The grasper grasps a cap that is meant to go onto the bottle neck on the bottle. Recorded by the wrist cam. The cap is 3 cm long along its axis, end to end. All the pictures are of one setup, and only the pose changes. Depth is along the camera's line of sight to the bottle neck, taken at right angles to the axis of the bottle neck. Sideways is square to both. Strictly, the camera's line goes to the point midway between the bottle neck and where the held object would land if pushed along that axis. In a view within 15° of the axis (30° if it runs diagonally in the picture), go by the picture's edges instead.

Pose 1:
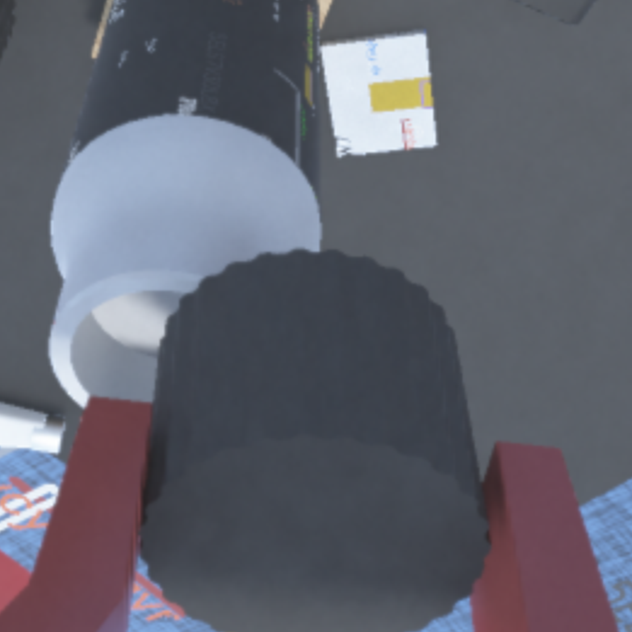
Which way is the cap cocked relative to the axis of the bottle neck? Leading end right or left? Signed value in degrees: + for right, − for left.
-2
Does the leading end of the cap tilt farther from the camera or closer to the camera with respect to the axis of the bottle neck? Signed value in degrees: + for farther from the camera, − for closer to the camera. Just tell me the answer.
0
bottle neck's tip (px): (167,363)
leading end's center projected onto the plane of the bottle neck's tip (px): (306,349)

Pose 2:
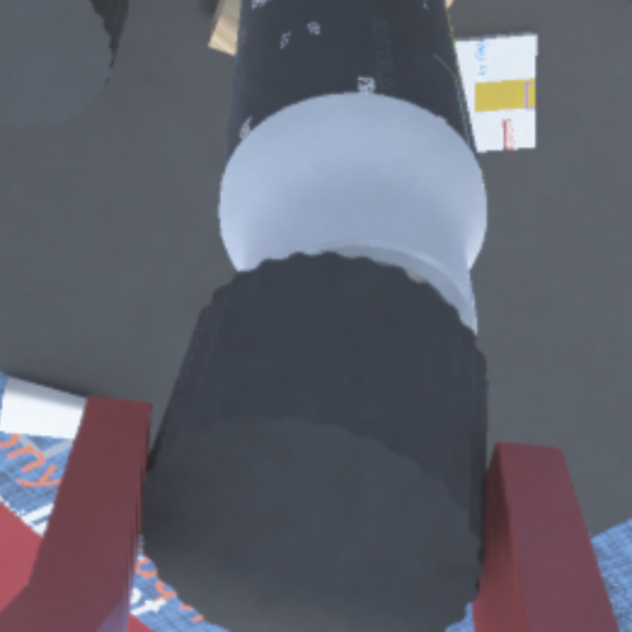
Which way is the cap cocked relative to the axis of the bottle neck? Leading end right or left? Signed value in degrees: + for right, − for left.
+8
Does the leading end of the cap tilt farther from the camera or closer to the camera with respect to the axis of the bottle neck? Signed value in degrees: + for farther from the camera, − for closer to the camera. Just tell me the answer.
+4
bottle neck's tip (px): (357,333)
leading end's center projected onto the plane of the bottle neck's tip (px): (335,327)

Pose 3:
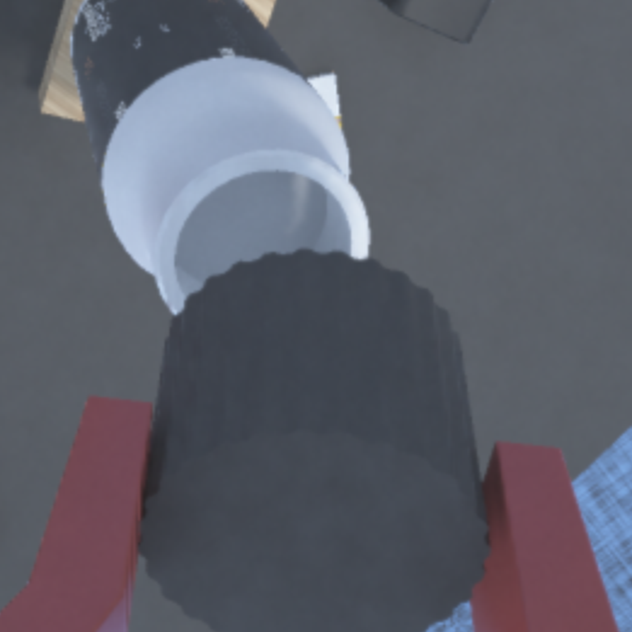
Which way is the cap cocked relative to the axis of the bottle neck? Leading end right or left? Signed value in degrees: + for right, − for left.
+18
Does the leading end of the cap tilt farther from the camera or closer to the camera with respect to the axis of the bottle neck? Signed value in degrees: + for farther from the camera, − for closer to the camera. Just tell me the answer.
-5
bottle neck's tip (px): (264,253)
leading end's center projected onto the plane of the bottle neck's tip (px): (272,281)

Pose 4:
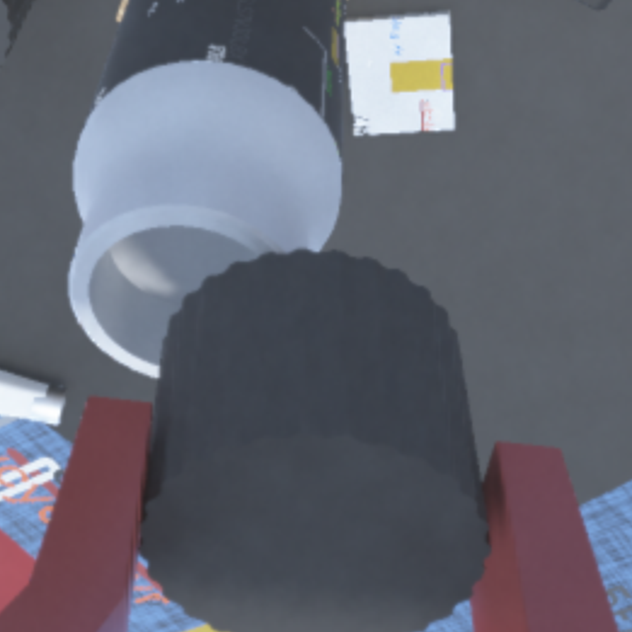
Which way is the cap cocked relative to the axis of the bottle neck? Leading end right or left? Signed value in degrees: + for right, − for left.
-3
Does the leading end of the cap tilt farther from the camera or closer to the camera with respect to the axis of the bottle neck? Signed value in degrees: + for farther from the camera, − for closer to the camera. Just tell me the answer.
0
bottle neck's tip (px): (185,302)
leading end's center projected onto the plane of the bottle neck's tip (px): (311,326)

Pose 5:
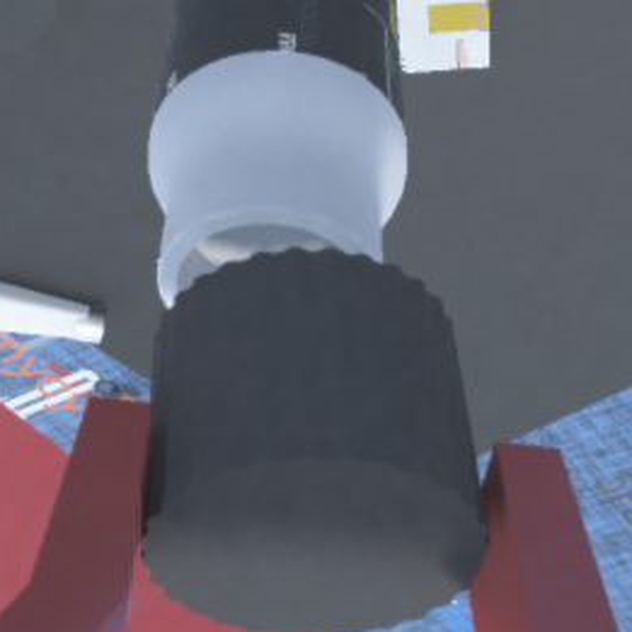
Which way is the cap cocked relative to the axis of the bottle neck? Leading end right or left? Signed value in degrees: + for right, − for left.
-4
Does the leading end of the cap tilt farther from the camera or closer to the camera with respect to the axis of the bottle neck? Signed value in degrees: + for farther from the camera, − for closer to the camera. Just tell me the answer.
0
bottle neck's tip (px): (269,288)
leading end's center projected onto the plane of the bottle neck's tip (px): (305,262)

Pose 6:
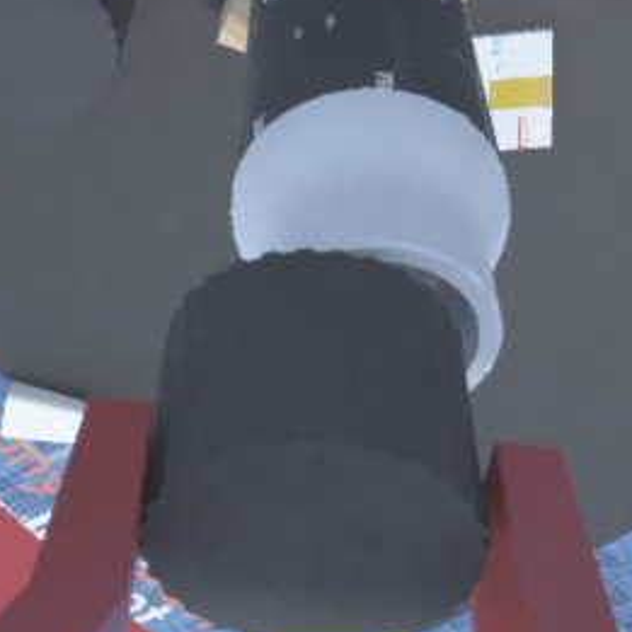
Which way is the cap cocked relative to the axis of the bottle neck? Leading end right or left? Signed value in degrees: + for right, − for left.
0
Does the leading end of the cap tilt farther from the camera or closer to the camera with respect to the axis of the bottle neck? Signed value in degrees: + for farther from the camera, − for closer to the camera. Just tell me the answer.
-3
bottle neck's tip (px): (377,338)
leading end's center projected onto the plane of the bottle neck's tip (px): (311,341)

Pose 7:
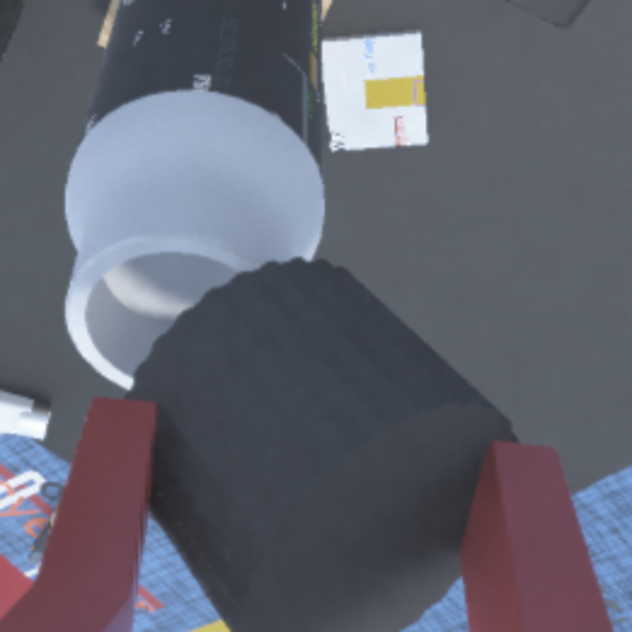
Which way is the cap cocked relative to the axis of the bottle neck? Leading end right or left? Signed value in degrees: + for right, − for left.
-34
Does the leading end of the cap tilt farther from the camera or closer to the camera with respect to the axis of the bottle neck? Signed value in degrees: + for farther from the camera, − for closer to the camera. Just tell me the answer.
+5
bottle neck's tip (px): (178,324)
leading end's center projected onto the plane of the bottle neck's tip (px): (255,311)
